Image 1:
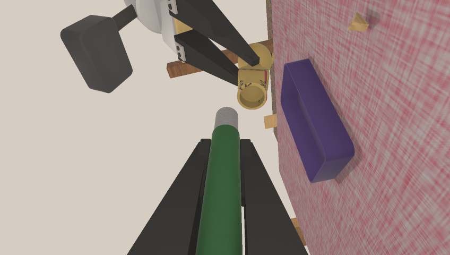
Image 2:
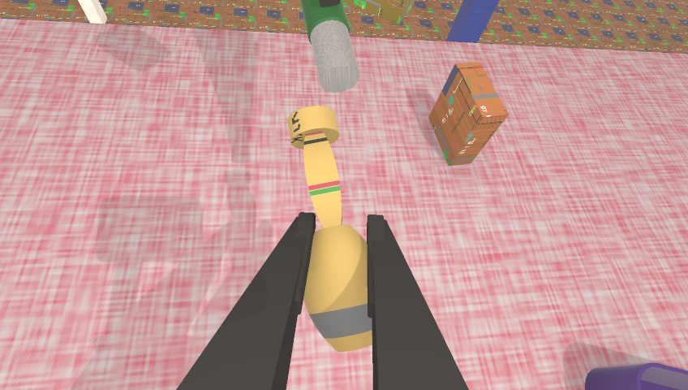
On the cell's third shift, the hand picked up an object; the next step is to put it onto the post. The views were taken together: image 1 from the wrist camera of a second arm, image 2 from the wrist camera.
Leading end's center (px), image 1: (251, 96)
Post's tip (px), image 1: (226, 116)
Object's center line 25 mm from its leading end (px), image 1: (253, 80)
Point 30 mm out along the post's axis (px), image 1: (228, 95)
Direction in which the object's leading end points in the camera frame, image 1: [-0.13, 0.57, -0.81]
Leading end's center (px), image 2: (311, 117)
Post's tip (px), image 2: (339, 79)
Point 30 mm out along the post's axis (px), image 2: (357, 154)
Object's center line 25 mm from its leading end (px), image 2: (322, 177)
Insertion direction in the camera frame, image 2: [-0.20, -0.92, 0.33]
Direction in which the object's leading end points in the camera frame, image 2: [-0.19, -0.95, 0.24]
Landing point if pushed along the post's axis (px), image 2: (309, 110)
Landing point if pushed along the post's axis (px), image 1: (252, 99)
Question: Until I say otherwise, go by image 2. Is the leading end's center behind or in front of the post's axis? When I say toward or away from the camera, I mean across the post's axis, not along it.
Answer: Behind
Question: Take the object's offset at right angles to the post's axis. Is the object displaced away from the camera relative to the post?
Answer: Yes
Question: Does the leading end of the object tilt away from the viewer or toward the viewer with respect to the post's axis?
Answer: Toward
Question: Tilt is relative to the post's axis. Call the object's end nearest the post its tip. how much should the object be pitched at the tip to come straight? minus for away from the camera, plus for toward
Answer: -5.3°
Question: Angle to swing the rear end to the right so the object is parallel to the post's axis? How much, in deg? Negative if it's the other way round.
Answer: 0.5
